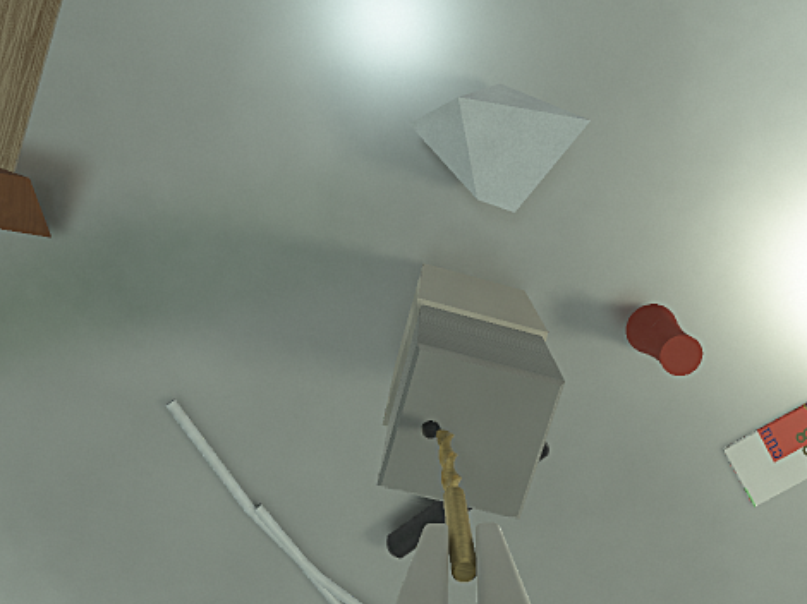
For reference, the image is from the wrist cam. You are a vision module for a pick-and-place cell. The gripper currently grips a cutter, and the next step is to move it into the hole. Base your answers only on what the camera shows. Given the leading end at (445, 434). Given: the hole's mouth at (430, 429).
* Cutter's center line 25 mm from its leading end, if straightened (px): (445, 483)
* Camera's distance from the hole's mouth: 17.8 cm
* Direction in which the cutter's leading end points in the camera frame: [-0.09, -0.14, 0.99]
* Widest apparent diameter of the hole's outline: 19 px
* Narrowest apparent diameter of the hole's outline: 18 px
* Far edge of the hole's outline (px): (430, 438)
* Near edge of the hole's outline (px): (430, 420)

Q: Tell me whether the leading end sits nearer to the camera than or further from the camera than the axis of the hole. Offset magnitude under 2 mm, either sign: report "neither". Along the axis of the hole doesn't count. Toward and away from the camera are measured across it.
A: neither
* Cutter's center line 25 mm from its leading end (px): (451, 477)
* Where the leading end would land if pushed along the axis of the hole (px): (445, 429)
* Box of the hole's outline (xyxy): [421, 421, 440, 438]
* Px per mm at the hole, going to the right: 3.7

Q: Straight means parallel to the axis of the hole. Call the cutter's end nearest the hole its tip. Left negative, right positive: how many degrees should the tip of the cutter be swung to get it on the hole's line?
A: 3.0°

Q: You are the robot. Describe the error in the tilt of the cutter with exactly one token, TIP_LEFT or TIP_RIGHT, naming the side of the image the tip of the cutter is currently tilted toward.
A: TIP_LEFT

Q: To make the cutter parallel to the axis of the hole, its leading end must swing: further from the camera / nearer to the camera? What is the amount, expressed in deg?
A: 3.0° nearer

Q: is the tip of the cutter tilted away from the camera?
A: yes
